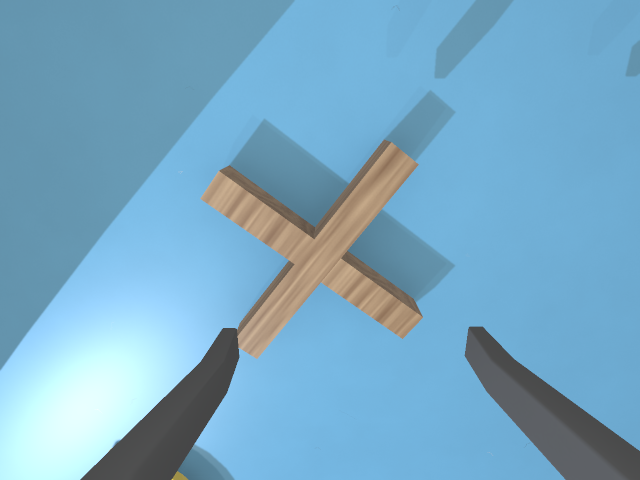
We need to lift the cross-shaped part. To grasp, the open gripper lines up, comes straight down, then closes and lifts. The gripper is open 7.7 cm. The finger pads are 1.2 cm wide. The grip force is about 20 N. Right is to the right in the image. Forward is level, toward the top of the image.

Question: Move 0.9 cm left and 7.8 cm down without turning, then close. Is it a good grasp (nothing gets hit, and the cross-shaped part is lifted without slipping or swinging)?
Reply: Yes.
